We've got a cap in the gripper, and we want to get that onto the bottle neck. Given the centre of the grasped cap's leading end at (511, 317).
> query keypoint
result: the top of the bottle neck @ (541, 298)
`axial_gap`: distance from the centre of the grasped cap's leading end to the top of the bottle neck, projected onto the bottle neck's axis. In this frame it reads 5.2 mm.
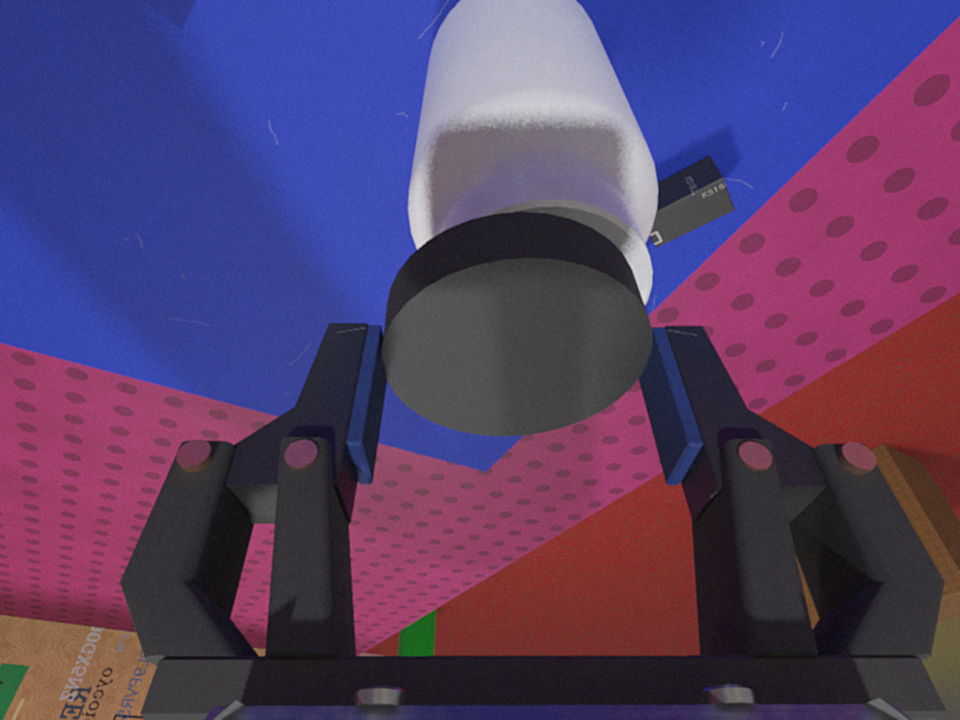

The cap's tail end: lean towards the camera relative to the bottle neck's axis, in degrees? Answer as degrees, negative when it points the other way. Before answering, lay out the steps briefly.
If it were straight, the cap would be seen about 44° from end-on
It's seen about 45° from end-on
Its tail end leans 45 - 44 = 1° farther from the camera, so its leading end points closer to the camera
So: -1
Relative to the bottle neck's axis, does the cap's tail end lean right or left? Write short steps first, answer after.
Leading end at (511, 317)
10 mm back along its center line: (515, 354)
If it were straight, that would be at (513, 353)
The difference has a component of 1.8 px right
At about 5.29 px/mm, that's 1.8 / 5.29 = 0.3 mm
Its tail end leans asin(0.3 / 10) = 2° that way, so its leading end points left
So: right
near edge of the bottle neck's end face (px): (535, 207)
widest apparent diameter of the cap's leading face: 250 px
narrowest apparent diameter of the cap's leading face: 179 px
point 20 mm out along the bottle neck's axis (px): (550, 371)
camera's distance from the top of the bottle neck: 11.3 cm
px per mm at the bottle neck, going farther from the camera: 3.6
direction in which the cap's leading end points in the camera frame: [-0.04, -0.76, 0.65]
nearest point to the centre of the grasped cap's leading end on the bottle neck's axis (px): (543, 315)
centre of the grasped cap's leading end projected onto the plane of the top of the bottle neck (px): (510, 299)
